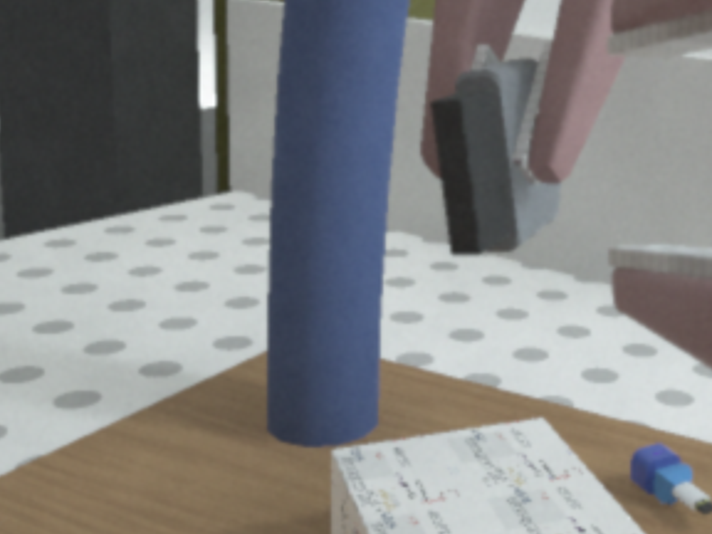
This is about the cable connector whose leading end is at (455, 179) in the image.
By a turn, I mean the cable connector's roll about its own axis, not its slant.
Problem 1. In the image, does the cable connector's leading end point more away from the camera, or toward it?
Toward
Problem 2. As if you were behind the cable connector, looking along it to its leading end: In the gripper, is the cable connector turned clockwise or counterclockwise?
Clockwise
